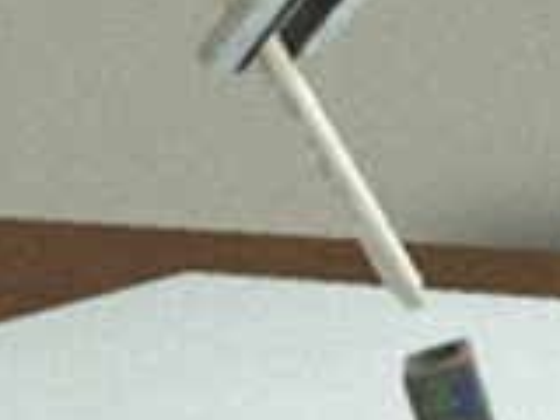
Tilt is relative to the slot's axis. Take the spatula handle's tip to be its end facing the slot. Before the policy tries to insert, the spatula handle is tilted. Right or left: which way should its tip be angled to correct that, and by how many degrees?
Left, 12 degrees

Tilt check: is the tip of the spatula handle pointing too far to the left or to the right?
right
